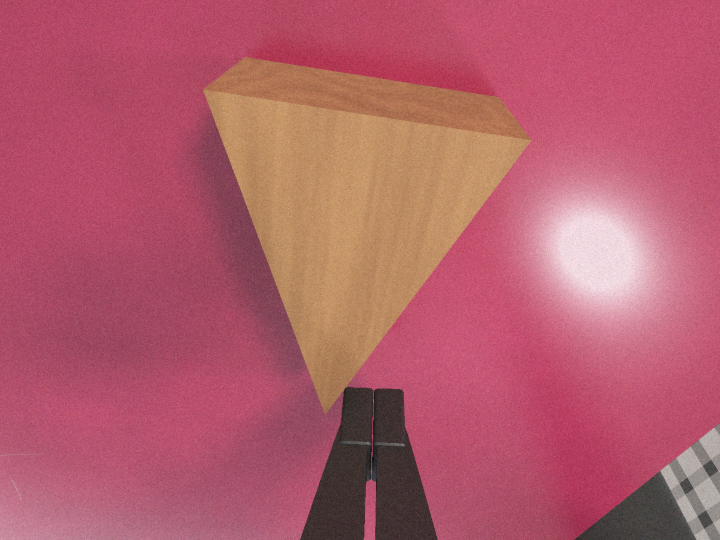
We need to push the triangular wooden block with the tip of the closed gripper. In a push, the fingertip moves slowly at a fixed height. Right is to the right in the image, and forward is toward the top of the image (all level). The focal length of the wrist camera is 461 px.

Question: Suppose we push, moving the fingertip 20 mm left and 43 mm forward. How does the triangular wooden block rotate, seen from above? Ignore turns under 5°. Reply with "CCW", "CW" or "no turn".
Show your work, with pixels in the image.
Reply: The push goes from (373, 407) to (303, 303).
In the image, it goes mostly up.
The center of mass is at (353, 215). Projected to the push's height, it's at (351, 231).
The push's line passes left of the center of mass.
Pushing up, left of the center of mass, turns it clockwise.
Answer: CW

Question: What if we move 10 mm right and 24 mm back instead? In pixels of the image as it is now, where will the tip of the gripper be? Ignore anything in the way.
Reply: (399, 452)

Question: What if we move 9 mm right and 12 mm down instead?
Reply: (399, 379)

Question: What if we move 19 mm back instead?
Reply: (372, 443)
